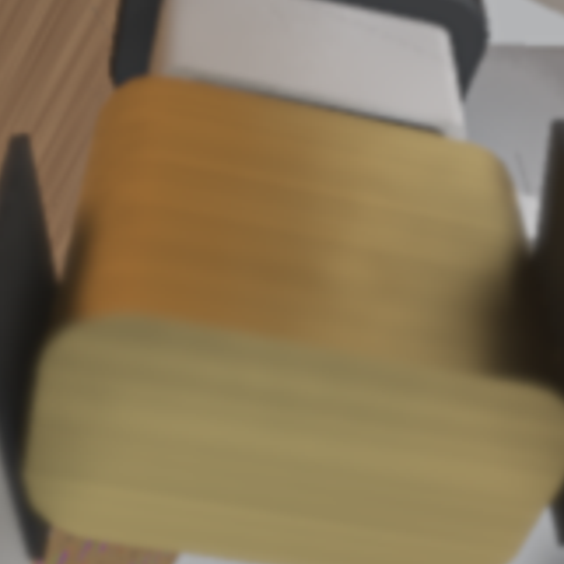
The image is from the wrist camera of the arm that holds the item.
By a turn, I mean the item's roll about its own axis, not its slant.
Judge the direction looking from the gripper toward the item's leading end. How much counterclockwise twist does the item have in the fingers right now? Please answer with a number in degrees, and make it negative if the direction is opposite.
-16
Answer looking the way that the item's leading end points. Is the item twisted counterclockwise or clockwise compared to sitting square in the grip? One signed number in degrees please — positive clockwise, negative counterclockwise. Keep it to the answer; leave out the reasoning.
16
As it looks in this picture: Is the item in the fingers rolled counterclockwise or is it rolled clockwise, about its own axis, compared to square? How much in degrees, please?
16 degrees clockwise
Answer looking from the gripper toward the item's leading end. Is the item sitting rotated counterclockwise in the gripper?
no
